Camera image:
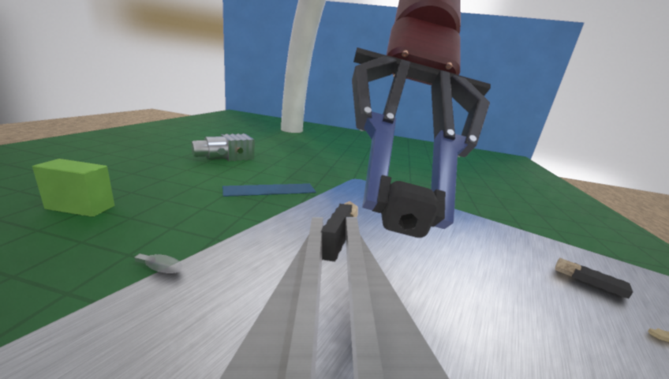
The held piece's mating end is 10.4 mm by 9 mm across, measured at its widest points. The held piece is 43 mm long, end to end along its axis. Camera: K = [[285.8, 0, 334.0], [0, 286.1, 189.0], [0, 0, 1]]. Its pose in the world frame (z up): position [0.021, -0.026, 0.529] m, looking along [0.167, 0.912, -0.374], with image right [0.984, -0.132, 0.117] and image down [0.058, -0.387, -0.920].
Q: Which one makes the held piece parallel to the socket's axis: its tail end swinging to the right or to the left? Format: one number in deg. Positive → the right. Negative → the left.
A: 8
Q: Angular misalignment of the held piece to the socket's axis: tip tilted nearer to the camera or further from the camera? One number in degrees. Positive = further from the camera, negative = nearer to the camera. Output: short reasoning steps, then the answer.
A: Tip at (349, 209)
30 mm back along its center line: (335, 233)
If it were straight, that would be at (347, 242)
The difference has a component of 8.9 px nearer to the camera
At about 1.93 px/mm, that's 8.9 / 1.93 = 4.6 mm
Its tail end leans asin(4.6 / 30) = 9° that way, so its tip points further from the camera
Final answer: 9
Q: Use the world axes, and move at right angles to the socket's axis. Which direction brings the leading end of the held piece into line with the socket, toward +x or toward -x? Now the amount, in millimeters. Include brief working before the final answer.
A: Move to the right ≈ 30.3 mm, along [0.94, -0.22, 0.27]
Move further from the camera ≈ 11.5 mm, along [0.27, -0.01, -0.96]
x: 30.3 × 0.94 + 11.5 × 0.27 = 31.6 mm
Final answer: 31.6 mm +x
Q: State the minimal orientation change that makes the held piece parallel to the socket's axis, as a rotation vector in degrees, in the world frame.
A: [6, -2, 11]
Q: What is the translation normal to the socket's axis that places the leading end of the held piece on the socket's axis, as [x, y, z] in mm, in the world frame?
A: [31.6, -6.7, -2.8]
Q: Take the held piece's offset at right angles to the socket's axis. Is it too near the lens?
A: Yes
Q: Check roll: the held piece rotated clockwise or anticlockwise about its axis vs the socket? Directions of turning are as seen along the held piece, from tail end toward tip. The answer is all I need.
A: Anticlockwise
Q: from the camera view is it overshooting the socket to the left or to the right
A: to the left
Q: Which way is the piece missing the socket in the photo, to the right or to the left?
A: It's missing it to the left.
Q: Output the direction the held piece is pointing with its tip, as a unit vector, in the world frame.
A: [0.39, 0.92, -0.06]
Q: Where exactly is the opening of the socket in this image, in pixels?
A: (408, 221)
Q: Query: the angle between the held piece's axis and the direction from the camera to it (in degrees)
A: 24
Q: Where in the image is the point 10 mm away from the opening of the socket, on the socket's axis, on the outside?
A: (411, 231)
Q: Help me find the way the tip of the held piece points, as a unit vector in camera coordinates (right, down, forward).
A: [0.25, -0.28, 0.93]
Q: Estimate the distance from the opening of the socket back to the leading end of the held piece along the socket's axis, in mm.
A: 1.2
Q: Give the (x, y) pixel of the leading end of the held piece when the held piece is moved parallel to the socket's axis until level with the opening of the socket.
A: (349, 208)
